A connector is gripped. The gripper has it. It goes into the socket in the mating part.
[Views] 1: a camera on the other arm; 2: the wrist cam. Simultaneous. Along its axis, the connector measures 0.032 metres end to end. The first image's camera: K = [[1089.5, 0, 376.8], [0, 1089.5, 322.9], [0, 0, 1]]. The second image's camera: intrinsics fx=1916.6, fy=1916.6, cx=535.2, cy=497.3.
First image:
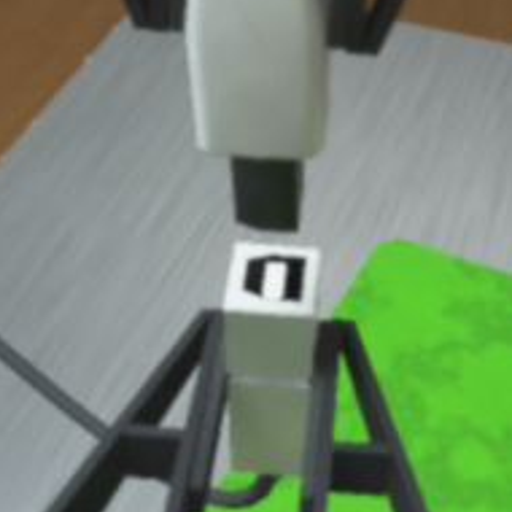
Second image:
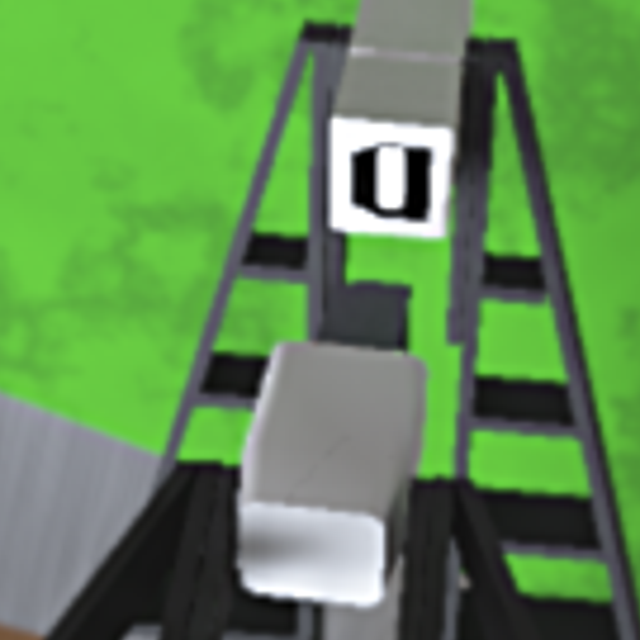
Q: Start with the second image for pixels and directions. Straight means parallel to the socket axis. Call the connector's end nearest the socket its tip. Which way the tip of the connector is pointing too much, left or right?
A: It points too much to the right.
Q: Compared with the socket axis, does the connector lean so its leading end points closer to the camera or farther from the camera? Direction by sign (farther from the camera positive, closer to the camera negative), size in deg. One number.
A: -1
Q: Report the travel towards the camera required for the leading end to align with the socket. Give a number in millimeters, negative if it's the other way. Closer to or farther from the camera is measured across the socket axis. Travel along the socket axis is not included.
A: 4.6
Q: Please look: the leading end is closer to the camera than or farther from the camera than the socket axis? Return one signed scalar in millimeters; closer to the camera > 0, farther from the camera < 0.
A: -4.6
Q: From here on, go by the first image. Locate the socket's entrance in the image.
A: x=274, y=276
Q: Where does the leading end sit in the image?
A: x=269, y=209
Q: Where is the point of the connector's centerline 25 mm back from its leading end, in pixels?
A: x=260, y=20
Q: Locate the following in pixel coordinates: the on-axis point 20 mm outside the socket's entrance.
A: x=275, y=154
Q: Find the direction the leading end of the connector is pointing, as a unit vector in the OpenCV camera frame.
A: [-0.04, 0.67, 0.74]
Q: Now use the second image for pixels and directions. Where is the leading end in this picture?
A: x=370, y=314
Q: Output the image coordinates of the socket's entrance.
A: x=390, y=181
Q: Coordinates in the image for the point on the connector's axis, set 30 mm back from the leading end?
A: x=316, y=534
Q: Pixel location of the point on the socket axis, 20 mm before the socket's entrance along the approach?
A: x=367, y=302
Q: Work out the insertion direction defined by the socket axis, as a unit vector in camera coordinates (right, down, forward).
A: [0.04, -0.65, 0.76]
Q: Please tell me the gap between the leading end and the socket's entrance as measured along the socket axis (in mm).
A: 15.4 mm
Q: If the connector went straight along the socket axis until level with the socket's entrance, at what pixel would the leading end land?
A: x=387, y=222
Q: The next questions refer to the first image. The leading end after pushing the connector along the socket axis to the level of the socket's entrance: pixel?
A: x=269, y=302
